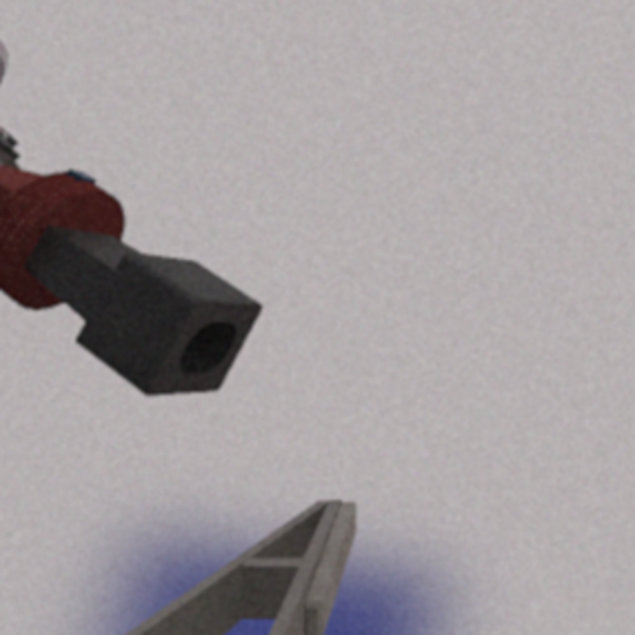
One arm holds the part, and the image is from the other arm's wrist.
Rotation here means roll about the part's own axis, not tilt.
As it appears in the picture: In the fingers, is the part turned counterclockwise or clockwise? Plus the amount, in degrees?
17 degrees counterclockwise
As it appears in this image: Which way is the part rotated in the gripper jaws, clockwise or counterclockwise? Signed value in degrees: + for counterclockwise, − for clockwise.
17
